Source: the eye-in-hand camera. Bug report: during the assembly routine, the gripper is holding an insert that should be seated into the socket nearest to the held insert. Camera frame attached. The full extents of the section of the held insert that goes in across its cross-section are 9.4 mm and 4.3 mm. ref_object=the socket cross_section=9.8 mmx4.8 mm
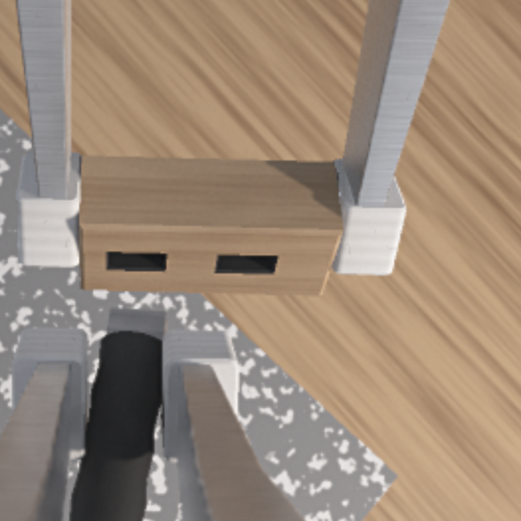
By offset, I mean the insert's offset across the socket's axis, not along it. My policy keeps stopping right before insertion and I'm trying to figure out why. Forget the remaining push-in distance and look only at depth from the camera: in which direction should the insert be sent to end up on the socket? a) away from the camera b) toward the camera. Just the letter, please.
a
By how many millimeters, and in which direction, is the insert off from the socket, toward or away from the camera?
3.9 mm toward the camera
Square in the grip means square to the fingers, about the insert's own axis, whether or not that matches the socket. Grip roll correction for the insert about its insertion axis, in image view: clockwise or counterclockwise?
clockwise
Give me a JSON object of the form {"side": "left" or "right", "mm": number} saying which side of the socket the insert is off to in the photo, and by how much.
{"side": "right", "mm": 0.7}
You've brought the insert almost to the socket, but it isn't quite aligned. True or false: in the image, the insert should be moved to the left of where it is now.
True
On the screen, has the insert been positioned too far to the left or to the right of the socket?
It has been positioned too far to the right.
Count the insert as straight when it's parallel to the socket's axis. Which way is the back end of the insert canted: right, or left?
It's canted left.
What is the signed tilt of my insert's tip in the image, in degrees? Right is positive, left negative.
8°
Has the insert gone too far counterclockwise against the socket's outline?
Yes
